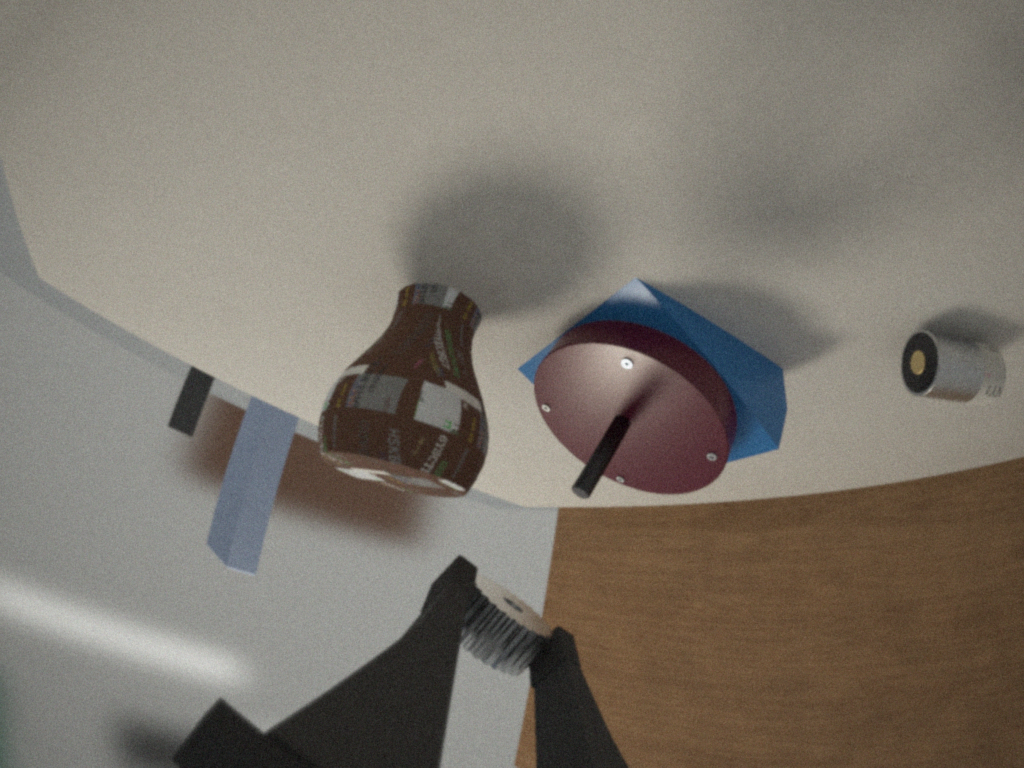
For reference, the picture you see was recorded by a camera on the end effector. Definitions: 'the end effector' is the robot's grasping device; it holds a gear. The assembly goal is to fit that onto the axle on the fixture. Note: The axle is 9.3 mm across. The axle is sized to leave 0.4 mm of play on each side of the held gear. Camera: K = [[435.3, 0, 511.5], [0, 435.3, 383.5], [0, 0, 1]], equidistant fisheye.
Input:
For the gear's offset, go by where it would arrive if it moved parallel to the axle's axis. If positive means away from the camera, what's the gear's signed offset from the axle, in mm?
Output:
+10.5 mm
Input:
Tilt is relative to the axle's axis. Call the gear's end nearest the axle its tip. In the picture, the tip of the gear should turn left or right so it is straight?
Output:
left
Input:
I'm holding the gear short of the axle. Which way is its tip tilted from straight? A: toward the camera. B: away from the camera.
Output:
A
